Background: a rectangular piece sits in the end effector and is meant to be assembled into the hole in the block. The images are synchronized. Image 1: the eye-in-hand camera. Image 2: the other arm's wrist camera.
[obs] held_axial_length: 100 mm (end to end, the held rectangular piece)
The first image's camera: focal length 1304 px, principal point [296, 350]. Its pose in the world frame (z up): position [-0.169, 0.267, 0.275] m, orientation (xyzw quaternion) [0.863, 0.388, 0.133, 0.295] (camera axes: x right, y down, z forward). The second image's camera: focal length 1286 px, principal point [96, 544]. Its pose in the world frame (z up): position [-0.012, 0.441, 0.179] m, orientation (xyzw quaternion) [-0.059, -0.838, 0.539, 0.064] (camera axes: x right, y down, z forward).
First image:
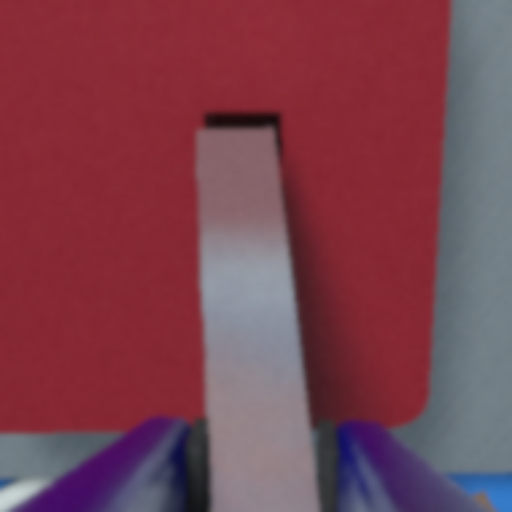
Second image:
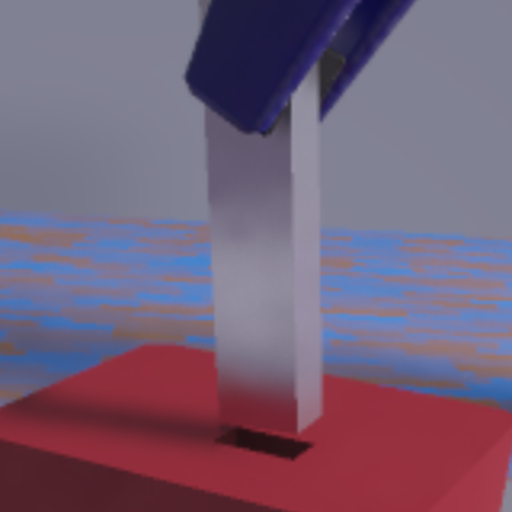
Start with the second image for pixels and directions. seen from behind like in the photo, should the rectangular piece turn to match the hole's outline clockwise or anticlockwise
anticlockwise
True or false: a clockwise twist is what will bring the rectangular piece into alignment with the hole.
False
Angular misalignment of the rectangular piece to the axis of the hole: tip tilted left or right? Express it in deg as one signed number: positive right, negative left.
7
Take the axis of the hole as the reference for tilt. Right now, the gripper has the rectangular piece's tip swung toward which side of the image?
Right
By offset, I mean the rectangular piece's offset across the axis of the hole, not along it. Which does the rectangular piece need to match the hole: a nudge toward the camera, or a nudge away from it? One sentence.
It needs a nudge toward the camera.
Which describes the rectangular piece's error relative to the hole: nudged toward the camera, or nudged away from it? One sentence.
It's nudged away from the camera.
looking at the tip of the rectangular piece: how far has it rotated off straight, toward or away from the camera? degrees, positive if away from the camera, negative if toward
+2°
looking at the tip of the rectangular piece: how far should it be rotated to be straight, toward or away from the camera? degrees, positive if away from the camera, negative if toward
-2°
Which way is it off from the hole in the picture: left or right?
Right
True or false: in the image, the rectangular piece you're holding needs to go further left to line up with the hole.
True
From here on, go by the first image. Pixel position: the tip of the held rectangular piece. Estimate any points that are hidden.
[235, 177]
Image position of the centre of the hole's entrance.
[244, 163]
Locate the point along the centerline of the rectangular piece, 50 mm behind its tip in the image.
[252, 398]
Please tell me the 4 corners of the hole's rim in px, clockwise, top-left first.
[203, 112], [281, 111], [284, 211], [210, 212]
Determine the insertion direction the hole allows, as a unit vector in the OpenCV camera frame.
[0.00, -0.61, 0.79]
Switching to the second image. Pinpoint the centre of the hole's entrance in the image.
[264, 442]
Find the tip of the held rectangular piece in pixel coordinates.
[270, 419]
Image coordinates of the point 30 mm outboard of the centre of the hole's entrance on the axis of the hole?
[278, 305]
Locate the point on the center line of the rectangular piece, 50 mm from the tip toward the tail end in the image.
[263, 180]
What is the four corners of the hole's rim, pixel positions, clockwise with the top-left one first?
[212, 441], [237, 426], [315, 444], [293, 460]
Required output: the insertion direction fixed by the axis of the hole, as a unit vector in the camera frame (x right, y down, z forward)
[-0.04, 0.91, 0.41]
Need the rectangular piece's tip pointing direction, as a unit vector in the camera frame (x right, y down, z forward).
[0.09, 0.90, 0.42]
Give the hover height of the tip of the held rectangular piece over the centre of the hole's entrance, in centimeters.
0.51 cm
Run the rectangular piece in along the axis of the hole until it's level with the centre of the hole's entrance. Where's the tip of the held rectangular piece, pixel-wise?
[268, 441]
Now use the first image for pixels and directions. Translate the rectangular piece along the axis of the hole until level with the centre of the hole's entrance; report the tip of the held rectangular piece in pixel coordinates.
[236, 161]
